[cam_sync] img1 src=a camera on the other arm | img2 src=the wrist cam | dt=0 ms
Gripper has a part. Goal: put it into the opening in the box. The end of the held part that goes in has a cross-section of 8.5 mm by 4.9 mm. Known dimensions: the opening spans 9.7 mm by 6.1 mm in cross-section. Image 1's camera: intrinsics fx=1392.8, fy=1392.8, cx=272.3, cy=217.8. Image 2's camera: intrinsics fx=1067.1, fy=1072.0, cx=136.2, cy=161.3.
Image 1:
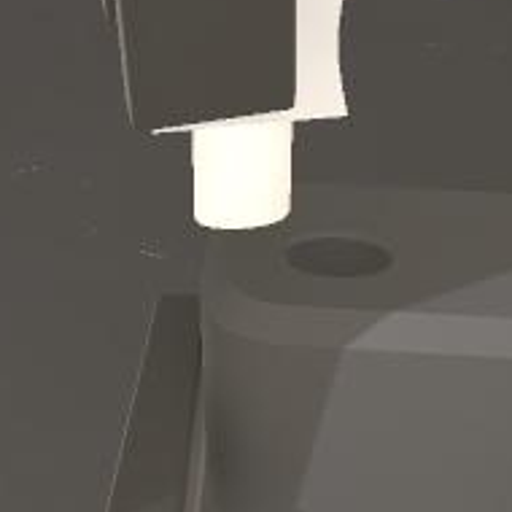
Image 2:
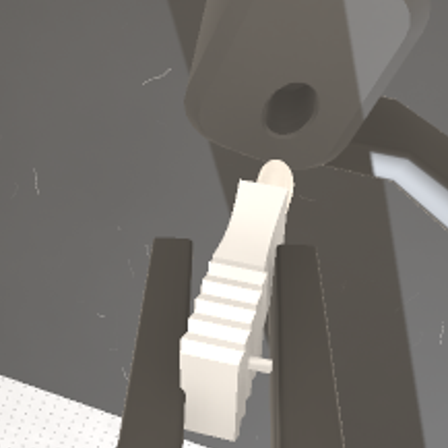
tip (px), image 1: [242, 215]
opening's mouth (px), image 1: [338, 253]
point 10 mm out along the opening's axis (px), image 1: [340, 159]
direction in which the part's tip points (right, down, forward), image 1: [-0.02, 0.89, 0.46]
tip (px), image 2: [276, 182]
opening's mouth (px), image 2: [289, 111]
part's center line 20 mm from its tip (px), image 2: [243, 287]
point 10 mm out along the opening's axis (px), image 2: [284, 162]
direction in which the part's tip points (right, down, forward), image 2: [0.30, -0.62, 0.72]
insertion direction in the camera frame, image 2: [0.18, -0.68, 0.71]
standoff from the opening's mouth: 5 mm
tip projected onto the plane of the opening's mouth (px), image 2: [279, 157]
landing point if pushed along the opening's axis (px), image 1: [242, 261]

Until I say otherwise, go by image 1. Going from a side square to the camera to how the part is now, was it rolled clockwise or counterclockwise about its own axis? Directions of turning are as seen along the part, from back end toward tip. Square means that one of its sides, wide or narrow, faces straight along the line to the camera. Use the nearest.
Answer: counterclockwise

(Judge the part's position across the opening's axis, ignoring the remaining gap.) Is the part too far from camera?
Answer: No

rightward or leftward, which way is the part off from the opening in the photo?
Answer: leftward

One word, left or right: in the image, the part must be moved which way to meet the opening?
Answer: right

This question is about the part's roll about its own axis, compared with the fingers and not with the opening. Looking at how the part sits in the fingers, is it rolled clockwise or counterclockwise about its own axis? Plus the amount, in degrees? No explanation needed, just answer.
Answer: 2° counterclockwise

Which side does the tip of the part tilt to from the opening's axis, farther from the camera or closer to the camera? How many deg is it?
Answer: 8° closer

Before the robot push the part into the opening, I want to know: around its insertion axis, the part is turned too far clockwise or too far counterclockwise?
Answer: Too far counterclockwise

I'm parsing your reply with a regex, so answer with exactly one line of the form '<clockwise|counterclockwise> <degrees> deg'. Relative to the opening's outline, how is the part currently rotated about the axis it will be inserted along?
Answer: counterclockwise 20 deg

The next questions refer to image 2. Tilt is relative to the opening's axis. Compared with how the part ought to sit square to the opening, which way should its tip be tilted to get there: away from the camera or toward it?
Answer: Toward it

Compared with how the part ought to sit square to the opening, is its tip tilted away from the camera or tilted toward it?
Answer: Away from the camera
